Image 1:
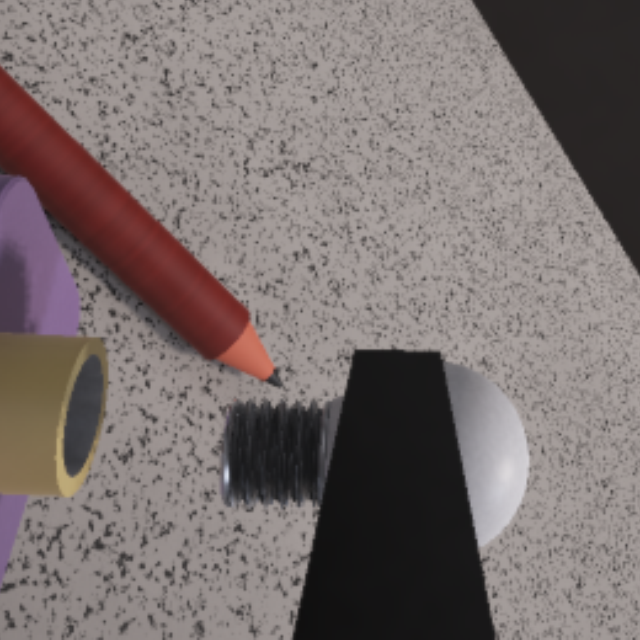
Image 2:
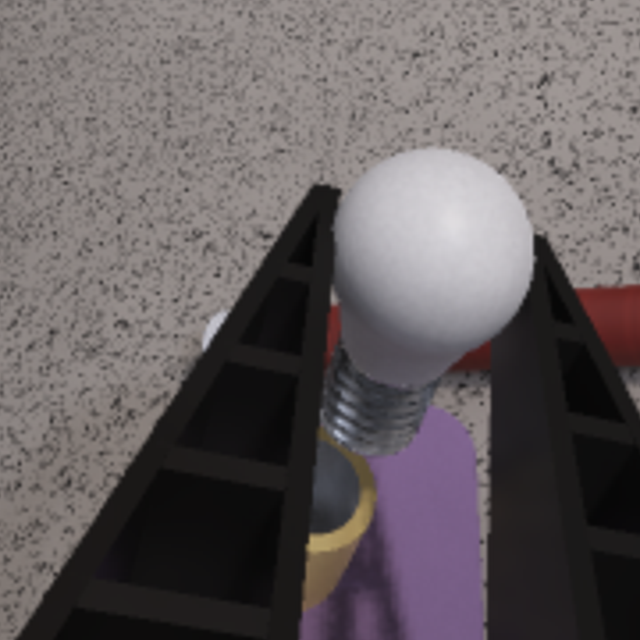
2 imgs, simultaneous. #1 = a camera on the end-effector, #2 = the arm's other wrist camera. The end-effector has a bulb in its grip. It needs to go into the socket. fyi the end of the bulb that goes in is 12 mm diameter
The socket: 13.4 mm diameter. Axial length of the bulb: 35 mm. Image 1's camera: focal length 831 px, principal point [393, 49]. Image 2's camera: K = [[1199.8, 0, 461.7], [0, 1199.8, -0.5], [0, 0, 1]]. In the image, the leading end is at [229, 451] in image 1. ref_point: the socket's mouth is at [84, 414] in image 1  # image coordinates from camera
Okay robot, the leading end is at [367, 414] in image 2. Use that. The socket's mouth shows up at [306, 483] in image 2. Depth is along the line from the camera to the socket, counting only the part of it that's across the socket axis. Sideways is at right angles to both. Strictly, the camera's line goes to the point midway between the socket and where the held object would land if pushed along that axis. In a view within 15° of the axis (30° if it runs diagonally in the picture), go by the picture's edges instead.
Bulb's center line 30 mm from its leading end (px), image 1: [482, 455]
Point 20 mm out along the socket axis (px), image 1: [252, 421]
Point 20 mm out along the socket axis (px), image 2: [357, 375]
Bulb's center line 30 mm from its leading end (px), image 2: [445, 215]
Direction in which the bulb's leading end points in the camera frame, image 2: [-0.29, 0.82, 0.49]
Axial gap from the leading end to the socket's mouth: 18 mm
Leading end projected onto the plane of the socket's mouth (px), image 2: [322, 507]
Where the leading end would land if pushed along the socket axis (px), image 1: [81, 444]
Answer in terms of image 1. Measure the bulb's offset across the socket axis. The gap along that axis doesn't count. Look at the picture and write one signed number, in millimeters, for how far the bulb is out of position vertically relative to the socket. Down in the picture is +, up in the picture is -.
+3 mm
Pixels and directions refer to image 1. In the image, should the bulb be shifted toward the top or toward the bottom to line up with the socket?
Toward the top
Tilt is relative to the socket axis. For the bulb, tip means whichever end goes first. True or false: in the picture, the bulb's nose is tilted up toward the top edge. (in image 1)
False
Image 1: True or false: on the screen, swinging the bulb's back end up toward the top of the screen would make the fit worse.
True
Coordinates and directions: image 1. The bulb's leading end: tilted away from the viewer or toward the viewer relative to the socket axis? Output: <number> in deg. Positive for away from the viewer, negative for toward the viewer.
+3
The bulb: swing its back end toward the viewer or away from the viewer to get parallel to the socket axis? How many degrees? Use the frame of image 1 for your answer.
Away, 3 degrees
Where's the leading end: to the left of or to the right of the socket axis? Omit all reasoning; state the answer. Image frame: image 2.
Right
